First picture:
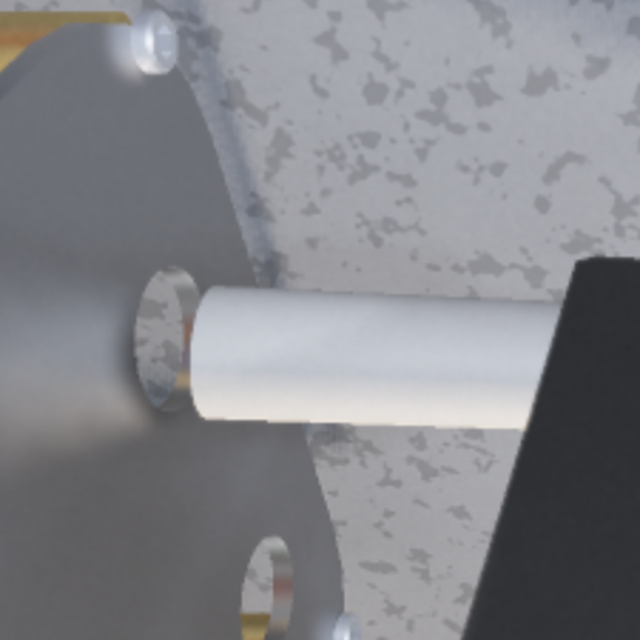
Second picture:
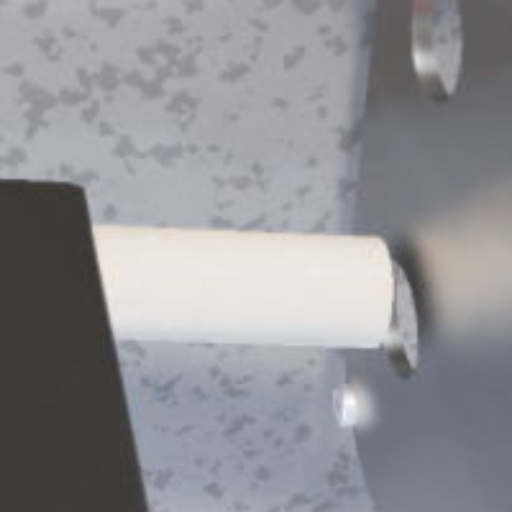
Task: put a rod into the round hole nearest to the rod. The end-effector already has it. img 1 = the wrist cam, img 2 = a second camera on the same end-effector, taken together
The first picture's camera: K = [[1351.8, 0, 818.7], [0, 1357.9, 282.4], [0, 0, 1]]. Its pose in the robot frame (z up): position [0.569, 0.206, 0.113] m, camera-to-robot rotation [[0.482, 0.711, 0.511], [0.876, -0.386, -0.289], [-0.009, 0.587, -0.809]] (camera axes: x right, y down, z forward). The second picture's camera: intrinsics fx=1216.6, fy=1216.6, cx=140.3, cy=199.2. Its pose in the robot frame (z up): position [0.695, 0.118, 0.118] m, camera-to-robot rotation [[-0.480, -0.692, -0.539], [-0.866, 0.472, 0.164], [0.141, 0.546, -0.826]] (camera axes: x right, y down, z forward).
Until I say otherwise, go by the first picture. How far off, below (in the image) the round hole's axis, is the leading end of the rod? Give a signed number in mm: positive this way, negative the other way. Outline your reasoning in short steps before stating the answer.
Tip at [213, 352], round hole at [172, 338]
Gap along the axis ≈ 2.2 mm
Pushed straight in, it lands at [188, 352]
Its miss has a component of 13.2 px down in the image
Scale that way ≈ 11.61 px/mm
Offset = 13.2 / 11.61 = 1.1 mm
Answer: 1.1
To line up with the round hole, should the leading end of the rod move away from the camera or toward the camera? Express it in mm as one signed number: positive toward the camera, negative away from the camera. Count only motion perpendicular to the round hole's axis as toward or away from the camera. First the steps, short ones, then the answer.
The first picture: tip at [213, 352], round hole at [172, 338]
The second picture: tip at [374, 292], round hole at [397, 319]
Let g be the gap along the axis, d the offset away from the first picture's camera, and s the offset downward in the first picture
s ≈ 1.1 mm
In the first picture it looks 3.2 mm out along the axis: 0.9 g + 0.44 d = 3.2
In the second picture it looks -3.0 mm across the axis (down is positive): -0.98 d - 0.19 s = -3.0
Solving: g = 2.2 mm, d = 2.8 mm
Answer: 2.8
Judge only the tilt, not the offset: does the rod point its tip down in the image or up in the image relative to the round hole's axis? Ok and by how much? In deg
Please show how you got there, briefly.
Tip at [213, 352]
20 mm back along its center line: [446, 361]
If it were straight, that would be at [440, 351]
The difference has a component of 9.9 px down in the image
At about 11.38 px/mm, that's 9.9 / 11.38 = 0.9 mm
Its rear end leans asin(0.9 / 20) = 3° that way, so its tip points up in the image
Answer: Up, 3 degrees
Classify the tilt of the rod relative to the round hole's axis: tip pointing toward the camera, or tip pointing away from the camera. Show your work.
Tip at [213, 352]
20 mm back along its center line: [446, 361]
If it were straight, that would be at [440, 351]
The difference has a component of 8.4 px away from the camera
At about 3.29 px/mm, that's 8.4 / 3.29 = 2.6 mm
Its rear end leans asin(2.6 / 20) = 7° that way, so its tip points toward the camera
Answer: Toward
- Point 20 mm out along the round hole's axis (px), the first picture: [405, 338]
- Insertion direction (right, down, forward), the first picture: [-1.00, 0.00, 0.01]
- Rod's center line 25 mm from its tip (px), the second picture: [137, 283]
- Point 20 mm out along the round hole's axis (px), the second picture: [209, 338]
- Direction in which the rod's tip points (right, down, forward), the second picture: [0.99, 0.05, 0.11]
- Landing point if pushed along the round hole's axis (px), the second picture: [395, 290]
